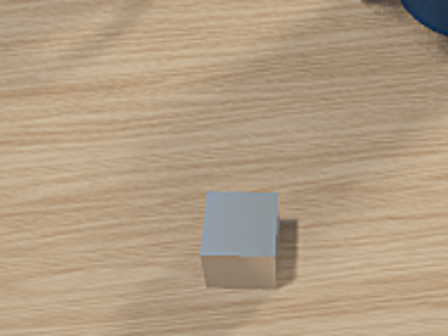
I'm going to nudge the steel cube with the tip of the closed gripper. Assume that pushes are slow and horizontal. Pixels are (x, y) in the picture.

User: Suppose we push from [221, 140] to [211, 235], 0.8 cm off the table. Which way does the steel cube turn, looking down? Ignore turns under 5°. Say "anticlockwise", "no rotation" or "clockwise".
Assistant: anticlockwise

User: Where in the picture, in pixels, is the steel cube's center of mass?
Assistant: [242, 240]
